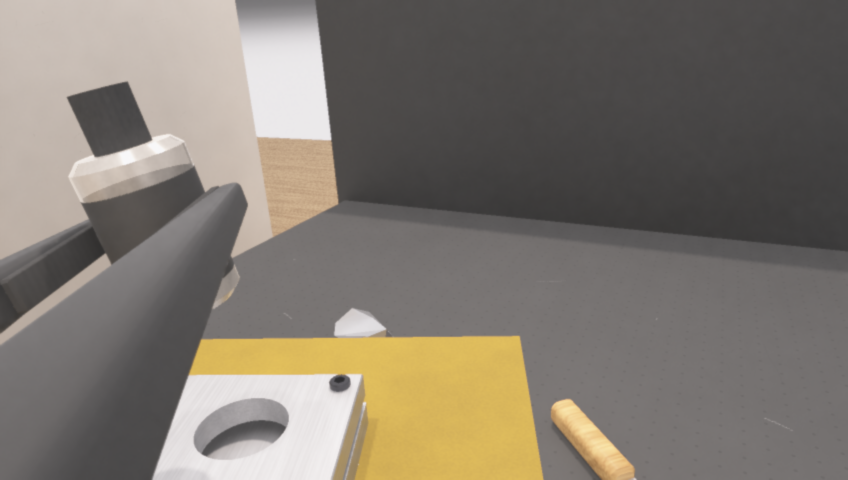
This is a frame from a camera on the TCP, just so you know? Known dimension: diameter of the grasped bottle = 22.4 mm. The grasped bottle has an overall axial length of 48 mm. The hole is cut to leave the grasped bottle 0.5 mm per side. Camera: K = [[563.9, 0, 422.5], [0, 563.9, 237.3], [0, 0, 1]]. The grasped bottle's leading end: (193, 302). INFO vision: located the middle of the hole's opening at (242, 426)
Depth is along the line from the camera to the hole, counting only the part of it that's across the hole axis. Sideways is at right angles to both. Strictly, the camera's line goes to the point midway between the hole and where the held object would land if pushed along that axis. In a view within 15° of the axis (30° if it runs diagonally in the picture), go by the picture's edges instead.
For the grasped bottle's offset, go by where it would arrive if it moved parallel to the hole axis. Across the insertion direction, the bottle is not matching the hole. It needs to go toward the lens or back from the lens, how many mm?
Back from the lens, 2 mm.
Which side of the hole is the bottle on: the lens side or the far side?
the lens side
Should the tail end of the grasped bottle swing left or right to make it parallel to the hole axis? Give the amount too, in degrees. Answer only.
10 deg right
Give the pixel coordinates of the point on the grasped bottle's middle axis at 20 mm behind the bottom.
(156, 221)
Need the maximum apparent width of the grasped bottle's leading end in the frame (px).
89
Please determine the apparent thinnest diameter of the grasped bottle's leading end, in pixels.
27
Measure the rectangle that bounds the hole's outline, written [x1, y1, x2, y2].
[193, 398, 288, 459]
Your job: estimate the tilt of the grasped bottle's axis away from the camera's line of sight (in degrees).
71
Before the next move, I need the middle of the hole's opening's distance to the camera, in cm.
15.8 cm
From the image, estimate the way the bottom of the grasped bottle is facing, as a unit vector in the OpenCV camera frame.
[0.24, 0.90, 0.35]
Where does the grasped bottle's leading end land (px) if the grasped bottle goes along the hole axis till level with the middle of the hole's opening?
(223, 438)
